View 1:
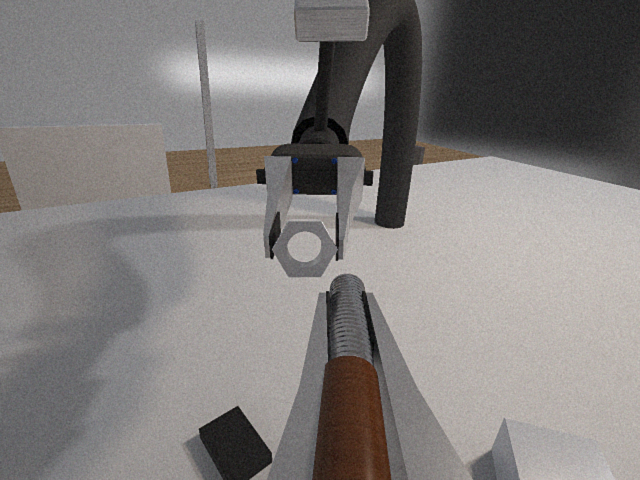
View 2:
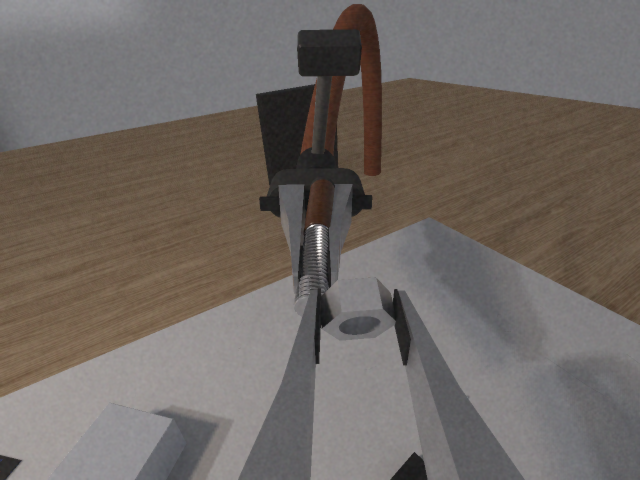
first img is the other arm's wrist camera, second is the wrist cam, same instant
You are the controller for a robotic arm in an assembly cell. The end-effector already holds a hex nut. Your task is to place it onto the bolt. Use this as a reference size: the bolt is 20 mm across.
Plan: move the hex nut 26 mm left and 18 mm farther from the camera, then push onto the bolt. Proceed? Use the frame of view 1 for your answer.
Not yet. That move goes the wrong way. Tilt the hex nut's rear end 6° right and 14° closer to the camera, pivoting on its leading end. Move the hex nut 26 mm right and 18 mm farther from the camera. Then push it straight on.
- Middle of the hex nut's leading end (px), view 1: [305, 249]
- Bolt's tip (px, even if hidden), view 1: [347, 288]
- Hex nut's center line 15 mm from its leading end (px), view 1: [304, 245]
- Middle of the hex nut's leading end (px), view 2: [354, 295]
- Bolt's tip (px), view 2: [310, 308]
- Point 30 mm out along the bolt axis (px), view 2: [305, 355]
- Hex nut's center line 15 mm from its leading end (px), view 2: [359, 322]
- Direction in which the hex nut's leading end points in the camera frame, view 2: [-0.08, -0.78, 0.62]
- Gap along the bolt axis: 7 mm
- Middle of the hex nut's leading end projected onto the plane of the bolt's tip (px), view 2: [354, 285]
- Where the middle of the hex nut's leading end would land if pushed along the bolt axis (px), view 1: [303, 254]

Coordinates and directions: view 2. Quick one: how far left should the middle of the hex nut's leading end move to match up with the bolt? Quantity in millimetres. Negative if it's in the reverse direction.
24
